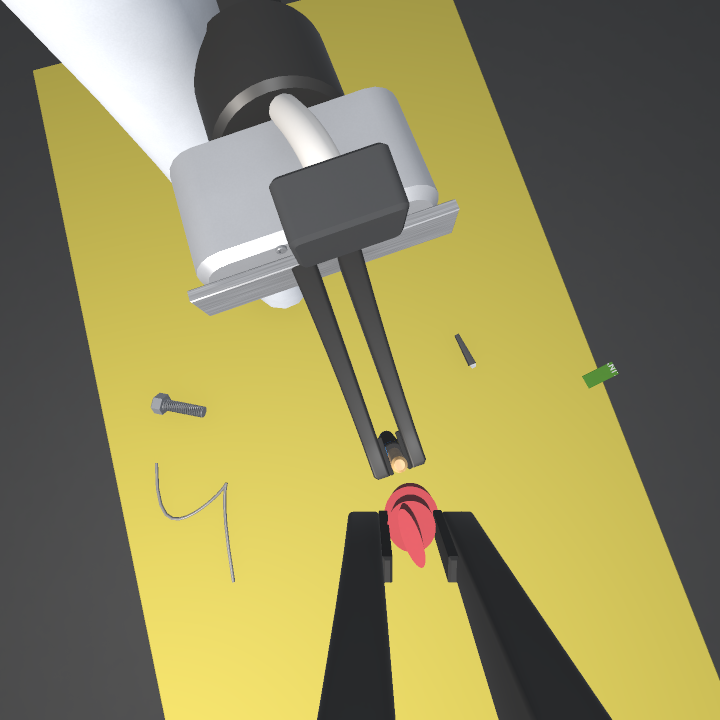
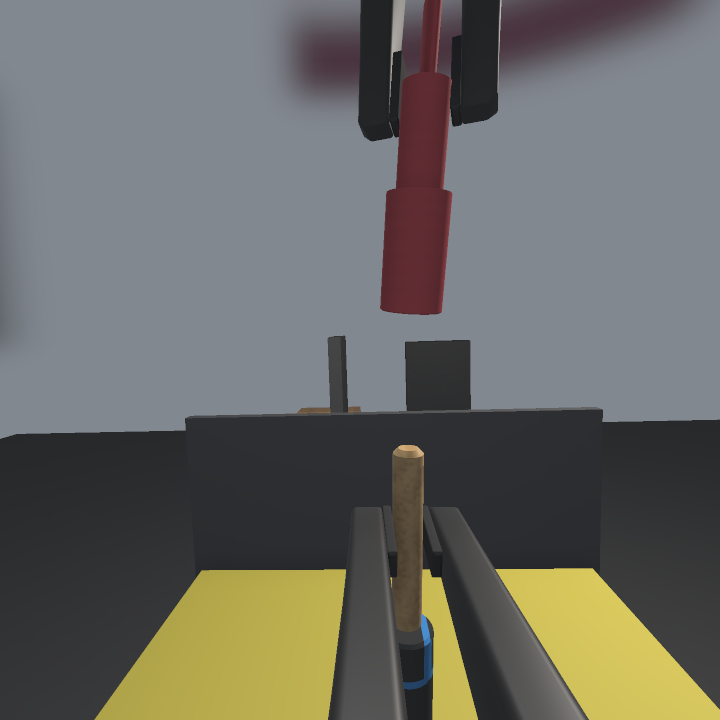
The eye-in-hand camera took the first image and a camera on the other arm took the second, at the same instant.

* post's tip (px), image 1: (399, 464)
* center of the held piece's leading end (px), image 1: (411, 505)
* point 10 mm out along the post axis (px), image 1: (401, 468)
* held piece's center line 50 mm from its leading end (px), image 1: (411, 532)
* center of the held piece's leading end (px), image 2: (410, 311)
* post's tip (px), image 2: (408, 447)
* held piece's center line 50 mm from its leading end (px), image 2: (430, 39)
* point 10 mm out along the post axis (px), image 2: (408, 398)
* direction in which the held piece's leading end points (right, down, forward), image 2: [-0.04, 0.97, 0.23]
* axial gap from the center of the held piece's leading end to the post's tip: 27 mm
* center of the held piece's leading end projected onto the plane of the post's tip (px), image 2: (409, 436)
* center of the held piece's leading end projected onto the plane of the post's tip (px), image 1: (404, 488)
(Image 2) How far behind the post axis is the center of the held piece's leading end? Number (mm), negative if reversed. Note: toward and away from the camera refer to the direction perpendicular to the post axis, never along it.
8
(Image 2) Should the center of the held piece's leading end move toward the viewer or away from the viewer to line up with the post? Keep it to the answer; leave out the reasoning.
toward
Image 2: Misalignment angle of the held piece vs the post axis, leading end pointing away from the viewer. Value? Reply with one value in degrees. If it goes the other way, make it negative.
8.6
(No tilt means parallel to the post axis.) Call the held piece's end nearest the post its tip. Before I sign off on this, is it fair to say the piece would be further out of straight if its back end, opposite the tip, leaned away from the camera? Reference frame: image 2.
No
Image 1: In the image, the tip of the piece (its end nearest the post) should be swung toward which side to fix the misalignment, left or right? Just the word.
left
